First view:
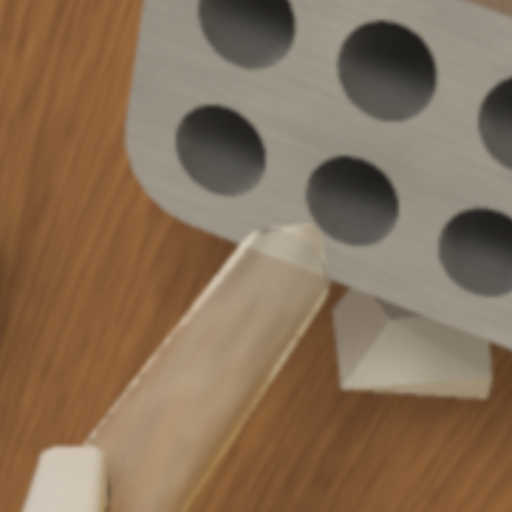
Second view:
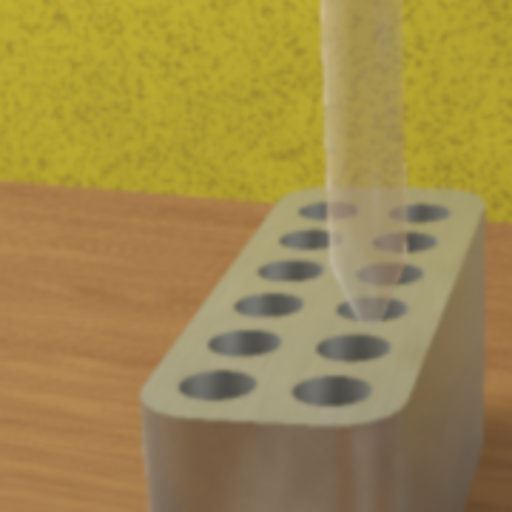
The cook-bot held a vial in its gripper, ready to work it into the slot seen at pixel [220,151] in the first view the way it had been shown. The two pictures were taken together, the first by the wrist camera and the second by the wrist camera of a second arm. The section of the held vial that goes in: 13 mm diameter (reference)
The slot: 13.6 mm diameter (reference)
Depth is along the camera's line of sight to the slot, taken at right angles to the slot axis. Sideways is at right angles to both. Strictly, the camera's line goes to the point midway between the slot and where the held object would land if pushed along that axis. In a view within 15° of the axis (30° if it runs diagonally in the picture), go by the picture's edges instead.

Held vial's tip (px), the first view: (310, 234)
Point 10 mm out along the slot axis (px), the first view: (193, 181)
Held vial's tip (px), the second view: (369, 324)
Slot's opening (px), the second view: (332, 390)
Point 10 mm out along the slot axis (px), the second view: (330, 335)
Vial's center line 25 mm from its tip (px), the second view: (366, 185)
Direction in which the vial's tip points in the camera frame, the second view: [0.06, 0.92, 0.38]
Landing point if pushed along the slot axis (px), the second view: (370, 355)
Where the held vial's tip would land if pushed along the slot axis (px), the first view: (323, 215)
